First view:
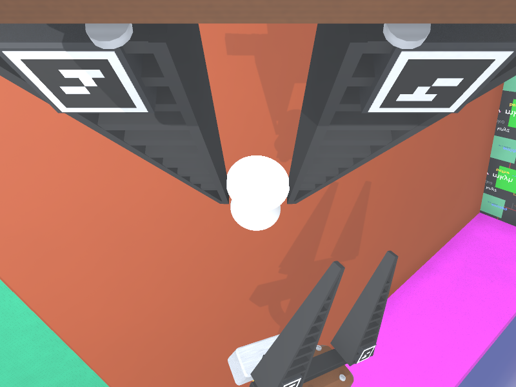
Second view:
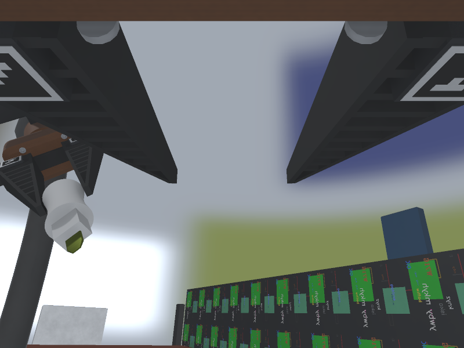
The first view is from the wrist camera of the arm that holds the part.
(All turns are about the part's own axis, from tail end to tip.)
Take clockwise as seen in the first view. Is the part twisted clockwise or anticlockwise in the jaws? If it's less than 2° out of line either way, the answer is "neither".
Clockwise
